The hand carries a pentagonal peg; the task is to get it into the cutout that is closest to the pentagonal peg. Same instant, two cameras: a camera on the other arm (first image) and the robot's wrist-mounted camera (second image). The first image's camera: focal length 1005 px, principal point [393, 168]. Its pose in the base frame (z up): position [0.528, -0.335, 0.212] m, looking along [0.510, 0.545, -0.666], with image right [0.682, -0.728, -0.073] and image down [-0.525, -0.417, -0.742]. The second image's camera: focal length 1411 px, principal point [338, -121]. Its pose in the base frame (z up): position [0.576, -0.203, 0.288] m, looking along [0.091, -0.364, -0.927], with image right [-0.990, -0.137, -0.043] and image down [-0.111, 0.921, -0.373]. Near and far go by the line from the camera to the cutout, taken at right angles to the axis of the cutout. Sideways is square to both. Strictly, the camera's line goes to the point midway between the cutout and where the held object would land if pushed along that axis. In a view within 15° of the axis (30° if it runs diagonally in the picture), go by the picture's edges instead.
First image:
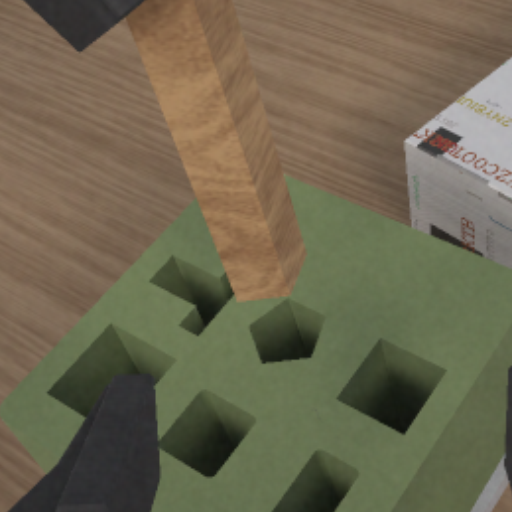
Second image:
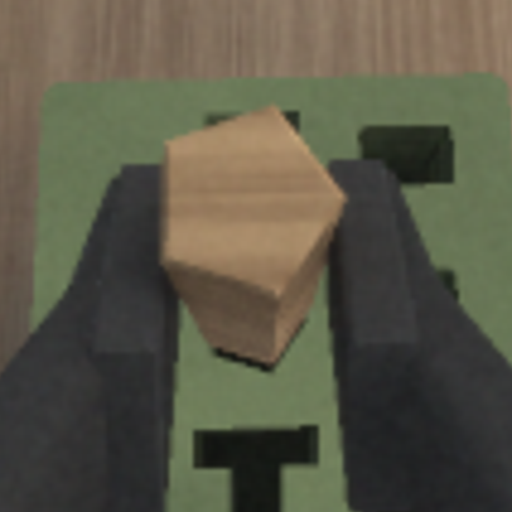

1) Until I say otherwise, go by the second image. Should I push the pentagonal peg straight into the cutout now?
Yes. It's lined up and straight, so guide it straight in.
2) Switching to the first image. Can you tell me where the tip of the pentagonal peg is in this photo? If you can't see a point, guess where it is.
[265, 271]
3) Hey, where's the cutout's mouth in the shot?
[287, 331]
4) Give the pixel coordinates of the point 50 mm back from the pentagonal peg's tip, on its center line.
[198, 78]
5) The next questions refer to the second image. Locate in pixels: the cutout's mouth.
[254, 320]
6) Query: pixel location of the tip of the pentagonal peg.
[254, 307]
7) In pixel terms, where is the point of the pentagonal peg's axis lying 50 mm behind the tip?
[250, 267]
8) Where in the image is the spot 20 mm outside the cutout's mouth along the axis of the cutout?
[254, 309]
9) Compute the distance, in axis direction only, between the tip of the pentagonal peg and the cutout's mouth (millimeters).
21 mm
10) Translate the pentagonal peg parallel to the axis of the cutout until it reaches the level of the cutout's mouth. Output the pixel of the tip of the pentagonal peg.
[254, 319]
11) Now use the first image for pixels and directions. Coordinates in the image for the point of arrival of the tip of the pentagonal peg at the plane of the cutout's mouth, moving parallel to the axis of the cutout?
[287, 332]
